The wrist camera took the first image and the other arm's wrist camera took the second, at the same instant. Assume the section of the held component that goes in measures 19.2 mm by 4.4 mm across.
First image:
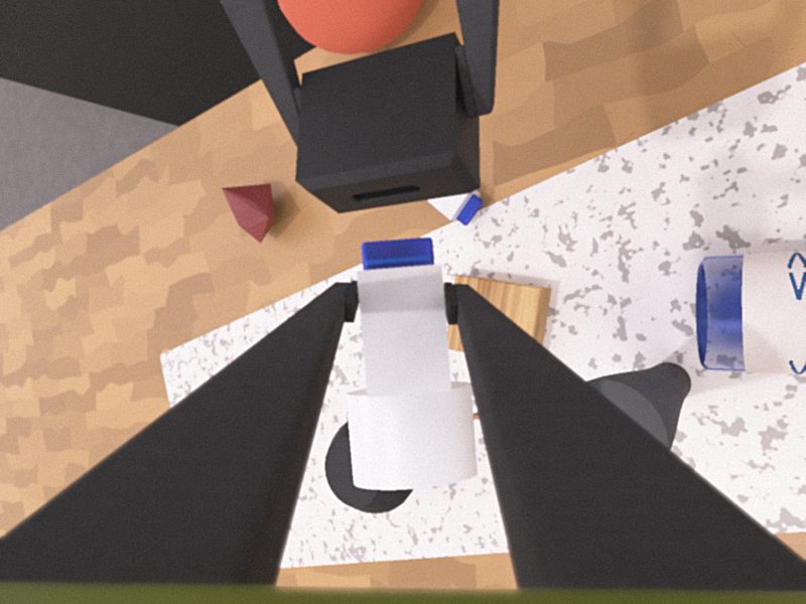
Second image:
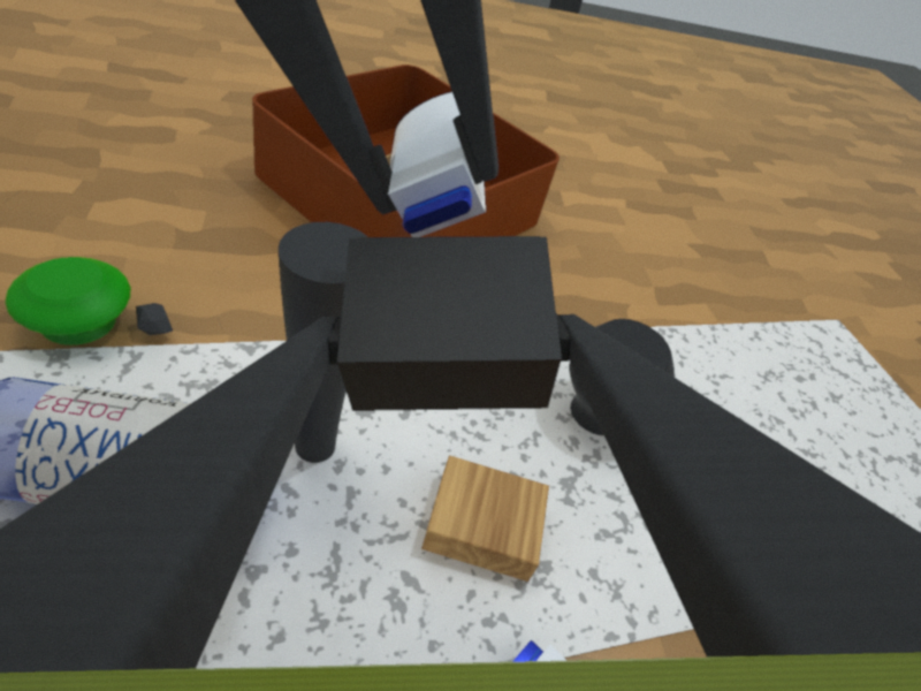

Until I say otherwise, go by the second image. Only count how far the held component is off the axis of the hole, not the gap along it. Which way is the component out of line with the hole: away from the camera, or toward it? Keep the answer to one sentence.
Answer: It is out of line toward the camera.

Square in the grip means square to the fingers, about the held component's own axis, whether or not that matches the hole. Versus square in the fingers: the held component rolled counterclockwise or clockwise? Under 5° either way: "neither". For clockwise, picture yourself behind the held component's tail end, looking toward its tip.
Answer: neither

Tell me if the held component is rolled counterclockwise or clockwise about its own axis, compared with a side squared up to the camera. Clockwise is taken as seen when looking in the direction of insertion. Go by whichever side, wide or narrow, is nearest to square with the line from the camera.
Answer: Clockwise

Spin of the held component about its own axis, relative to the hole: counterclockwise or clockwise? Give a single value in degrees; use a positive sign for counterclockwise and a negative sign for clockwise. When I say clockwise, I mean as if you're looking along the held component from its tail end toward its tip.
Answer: -23

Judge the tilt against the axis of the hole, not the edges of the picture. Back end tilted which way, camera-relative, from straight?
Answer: Away from the camera.

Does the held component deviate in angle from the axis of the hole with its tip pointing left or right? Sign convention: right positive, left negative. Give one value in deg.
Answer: -1
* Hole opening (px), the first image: [385, 194]
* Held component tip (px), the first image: [396, 239]
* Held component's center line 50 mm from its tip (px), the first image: [411, 425]
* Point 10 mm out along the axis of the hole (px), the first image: [385, 228]
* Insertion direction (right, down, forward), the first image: [0.01, -0.98, 0.22]
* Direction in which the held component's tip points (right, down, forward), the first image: [-0.08, -1.00, -0.05]
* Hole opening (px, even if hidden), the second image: [453, 263]
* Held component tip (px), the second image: [436, 217]
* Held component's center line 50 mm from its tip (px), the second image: [440, 137]
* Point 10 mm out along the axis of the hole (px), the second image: [452, 232]
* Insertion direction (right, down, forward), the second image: [0.02, 0.85, -0.53]
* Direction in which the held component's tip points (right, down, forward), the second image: [0.01, 0.66, -0.75]
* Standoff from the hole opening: 14.2 mm
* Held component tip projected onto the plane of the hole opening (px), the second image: [436, 259]
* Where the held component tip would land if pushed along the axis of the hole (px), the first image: [397, 190]
